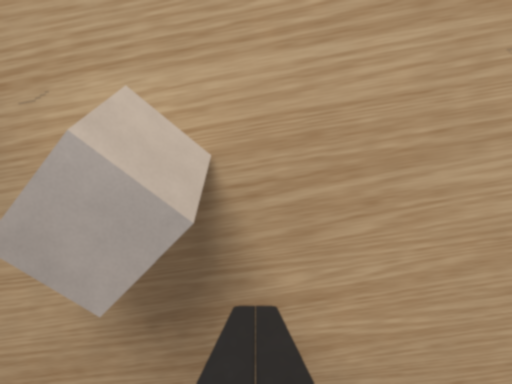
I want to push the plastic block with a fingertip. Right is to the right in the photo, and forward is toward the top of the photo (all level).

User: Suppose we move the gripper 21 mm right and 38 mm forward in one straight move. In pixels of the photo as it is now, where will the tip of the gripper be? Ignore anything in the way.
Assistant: (323, 220)

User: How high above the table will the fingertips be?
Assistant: 38 mm

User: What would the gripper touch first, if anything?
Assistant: Nothing
